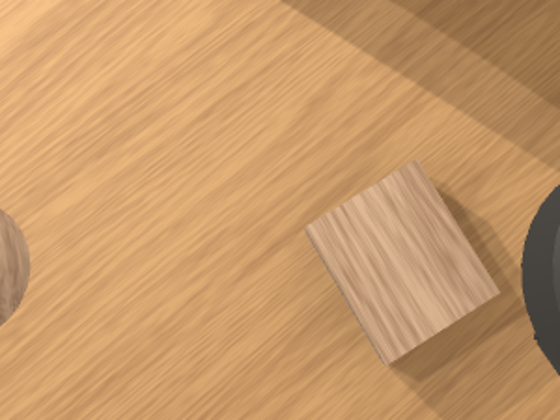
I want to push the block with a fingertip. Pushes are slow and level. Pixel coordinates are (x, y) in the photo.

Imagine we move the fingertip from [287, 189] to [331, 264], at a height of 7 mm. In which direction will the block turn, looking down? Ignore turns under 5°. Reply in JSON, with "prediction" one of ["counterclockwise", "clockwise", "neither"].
{"prediction": "counterclockwise"}
